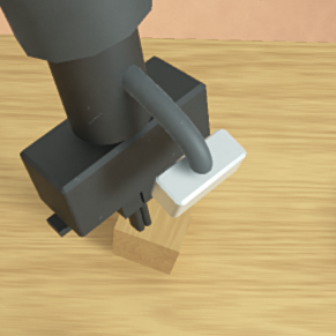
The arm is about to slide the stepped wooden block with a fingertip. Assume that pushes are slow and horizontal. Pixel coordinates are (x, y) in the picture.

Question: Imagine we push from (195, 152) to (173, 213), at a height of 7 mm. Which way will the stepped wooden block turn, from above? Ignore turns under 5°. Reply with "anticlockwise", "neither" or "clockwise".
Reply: clockwise
